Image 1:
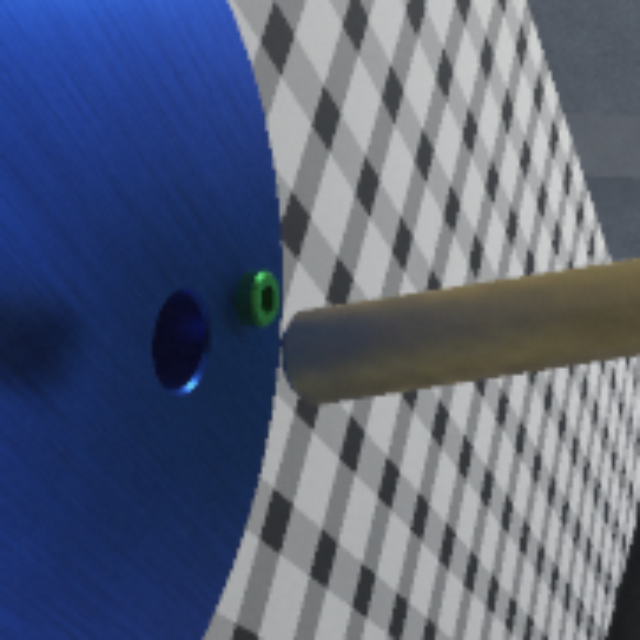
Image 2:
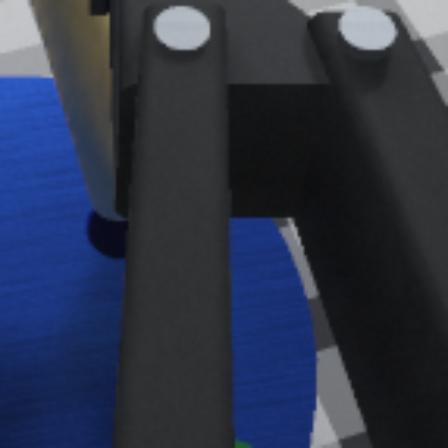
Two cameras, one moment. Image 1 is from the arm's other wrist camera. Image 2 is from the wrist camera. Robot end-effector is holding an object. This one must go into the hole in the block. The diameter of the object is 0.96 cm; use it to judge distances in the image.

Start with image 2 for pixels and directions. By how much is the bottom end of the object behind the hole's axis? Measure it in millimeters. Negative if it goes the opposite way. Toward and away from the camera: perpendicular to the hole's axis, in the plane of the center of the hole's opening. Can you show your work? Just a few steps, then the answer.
Image 2: leading end at (123, 195), hole at (120, 227)
Image 1: leading end at (301, 359), hole at (183, 341)
Let g be the gap along the axis, d the offset away from image 2's camera, and s the offset to the right in image 2
s ≈ 0.2 mm
In image 2 it looks 4.4 mm out along the axis: 0.49 g + 0.87 d = 4.4
In image 1 it looks 10.1 mm out along the axis: 0.89 g + 0.33 d + 0.32 s = 10.1
Solving: g = 11.9 mm, d = -1.6 mm
Answer: -1.6
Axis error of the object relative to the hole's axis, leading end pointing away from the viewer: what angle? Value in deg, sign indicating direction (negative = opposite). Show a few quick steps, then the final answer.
Leading end at (123, 195)
30 mm back along its center line: (85, 55)
If it were straight, that would be at (128, 69)
The difference has a component of 14.6 px away from the viewer
At about 6.3 px/mm, that's 14.6 / 6.3 = 2.3 mm
Its back end leans asin(2.3 / 30) = 4° that way, so its leading end points toward the viewer
Answer: -4
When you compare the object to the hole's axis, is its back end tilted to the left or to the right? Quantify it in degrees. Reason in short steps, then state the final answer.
Leading end at (123, 195)
30 mm back along its center line: (85, 55)
If it were straight, that would be at (128, 69)
The difference has a component of 44.2 px to the left
At about 7.9 px/mm, that's 44.2 / 7.9 = 5.6 mm
Its back end leans asin(5.6 / 30) = 11° that way, so its leading end points to the right
Answer: 11° left
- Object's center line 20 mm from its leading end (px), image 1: (501, 328)
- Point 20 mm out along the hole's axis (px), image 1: (389, 348)
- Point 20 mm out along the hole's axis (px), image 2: (123, 154)
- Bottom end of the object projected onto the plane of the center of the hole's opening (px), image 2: (121, 238)
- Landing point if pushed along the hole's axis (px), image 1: (176, 354)
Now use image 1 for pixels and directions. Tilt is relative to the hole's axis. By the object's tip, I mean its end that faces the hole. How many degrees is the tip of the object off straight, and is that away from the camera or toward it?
4°, away from the camera
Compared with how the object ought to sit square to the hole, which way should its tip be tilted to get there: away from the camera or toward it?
Toward it
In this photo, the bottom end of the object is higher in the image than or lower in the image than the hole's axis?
Lower
